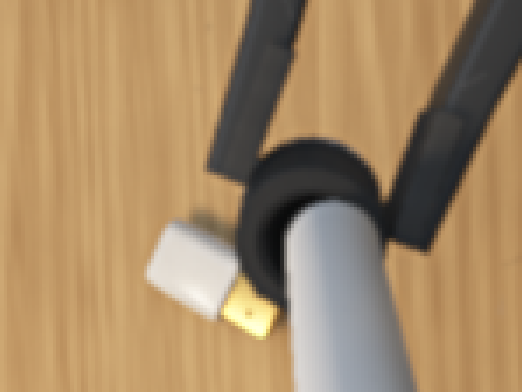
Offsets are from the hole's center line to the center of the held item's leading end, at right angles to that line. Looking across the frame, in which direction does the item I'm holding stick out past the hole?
To the right.
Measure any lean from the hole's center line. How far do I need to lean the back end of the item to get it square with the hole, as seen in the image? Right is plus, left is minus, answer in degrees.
-2.2°
